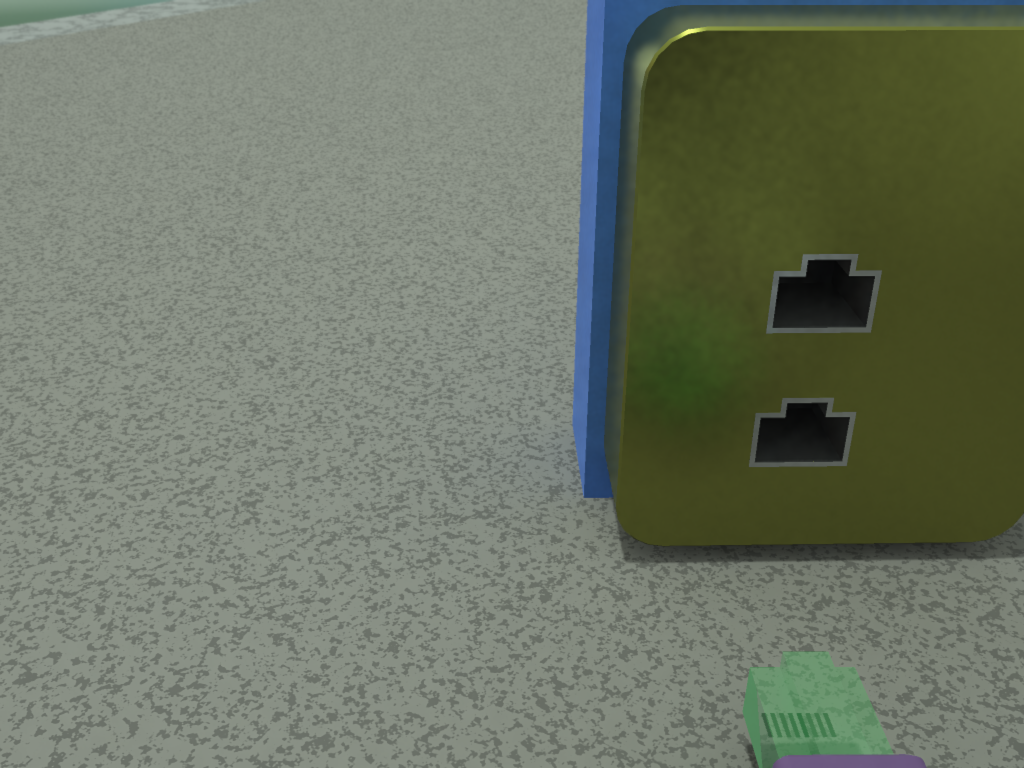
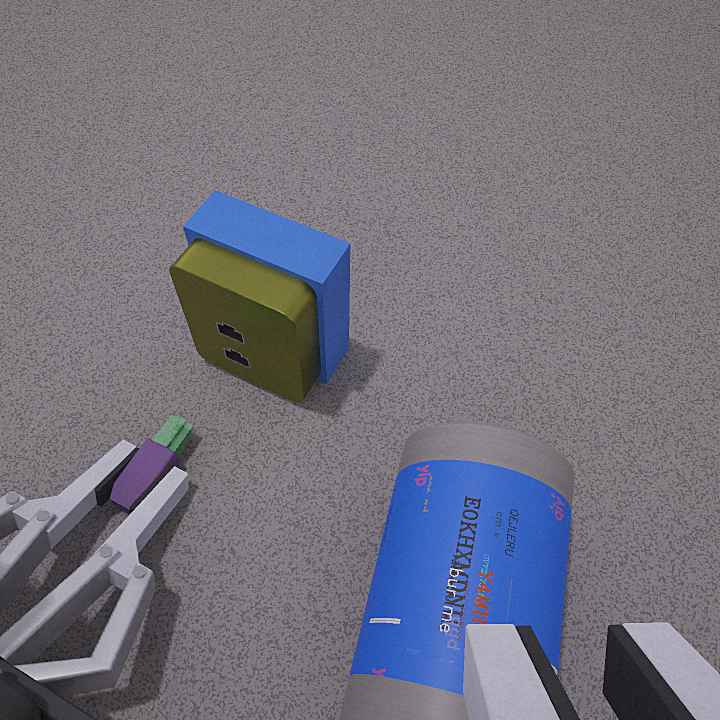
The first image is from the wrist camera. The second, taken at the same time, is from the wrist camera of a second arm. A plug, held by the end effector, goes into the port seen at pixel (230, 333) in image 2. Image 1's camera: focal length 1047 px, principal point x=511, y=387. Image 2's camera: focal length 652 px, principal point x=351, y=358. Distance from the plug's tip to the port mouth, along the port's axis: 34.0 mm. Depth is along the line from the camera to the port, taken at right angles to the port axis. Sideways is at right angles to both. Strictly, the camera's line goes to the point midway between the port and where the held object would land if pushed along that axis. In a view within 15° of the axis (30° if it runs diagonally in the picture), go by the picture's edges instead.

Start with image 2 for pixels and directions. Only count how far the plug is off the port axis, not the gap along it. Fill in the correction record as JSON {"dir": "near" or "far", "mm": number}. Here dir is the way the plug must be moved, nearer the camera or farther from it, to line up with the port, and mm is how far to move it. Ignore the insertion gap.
{"dir": "near", "mm": 32.2}

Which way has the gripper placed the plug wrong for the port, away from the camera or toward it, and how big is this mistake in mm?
Away from the camera, 32.2 mm.

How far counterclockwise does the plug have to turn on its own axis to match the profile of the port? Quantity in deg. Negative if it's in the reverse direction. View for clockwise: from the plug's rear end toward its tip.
1
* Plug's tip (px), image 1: x=797, y=687
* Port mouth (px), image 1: x=823, y=302
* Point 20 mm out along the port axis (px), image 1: x=876, y=374
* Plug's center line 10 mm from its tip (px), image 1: x=823, y=758
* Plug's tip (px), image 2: x=184, y=422
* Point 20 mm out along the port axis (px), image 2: x=204, y=369
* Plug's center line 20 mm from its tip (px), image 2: x=157, y=459
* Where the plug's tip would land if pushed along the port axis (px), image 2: x=225, y=364
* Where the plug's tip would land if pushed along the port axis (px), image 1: x=732, y=512

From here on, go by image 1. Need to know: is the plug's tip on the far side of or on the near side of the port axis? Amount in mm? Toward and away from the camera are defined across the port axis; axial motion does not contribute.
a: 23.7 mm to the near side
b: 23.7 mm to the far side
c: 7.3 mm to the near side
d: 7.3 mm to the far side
b
